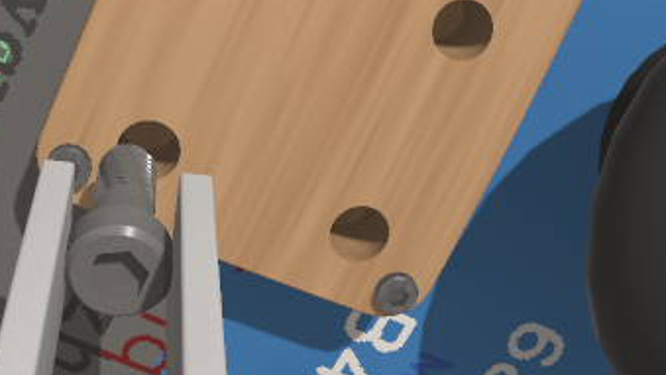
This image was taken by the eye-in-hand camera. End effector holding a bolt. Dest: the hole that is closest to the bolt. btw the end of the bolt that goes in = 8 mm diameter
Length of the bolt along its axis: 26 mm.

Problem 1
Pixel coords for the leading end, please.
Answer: [127, 169]

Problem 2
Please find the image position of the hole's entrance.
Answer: [148, 151]

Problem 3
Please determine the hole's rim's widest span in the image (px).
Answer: 64

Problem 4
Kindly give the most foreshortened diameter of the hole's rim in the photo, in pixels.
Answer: 60

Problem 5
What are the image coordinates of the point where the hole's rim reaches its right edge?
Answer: [180, 153]

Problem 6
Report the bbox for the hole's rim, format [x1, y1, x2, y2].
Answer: [116, 120, 180, 181]

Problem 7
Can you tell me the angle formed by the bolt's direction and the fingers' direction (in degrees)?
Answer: 0

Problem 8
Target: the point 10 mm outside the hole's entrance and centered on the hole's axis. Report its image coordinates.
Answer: [147, 175]

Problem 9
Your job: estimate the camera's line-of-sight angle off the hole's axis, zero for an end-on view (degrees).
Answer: 19

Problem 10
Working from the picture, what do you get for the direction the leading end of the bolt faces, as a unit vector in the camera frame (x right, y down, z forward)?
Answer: [-0.04, -0.41, 0.91]

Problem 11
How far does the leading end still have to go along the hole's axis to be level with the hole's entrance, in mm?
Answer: 8.9 mm

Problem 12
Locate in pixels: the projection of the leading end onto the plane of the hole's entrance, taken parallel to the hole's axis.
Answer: [129, 147]

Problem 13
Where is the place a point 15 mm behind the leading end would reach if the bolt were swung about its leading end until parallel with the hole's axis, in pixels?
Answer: [123, 211]

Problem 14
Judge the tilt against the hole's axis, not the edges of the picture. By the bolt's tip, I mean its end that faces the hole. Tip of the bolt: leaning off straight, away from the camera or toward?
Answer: Toward

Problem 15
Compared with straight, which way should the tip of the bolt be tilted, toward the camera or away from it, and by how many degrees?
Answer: Away from the camera, 7°

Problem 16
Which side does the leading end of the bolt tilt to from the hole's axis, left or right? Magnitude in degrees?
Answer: 0°

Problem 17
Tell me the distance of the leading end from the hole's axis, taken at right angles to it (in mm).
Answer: 2.7
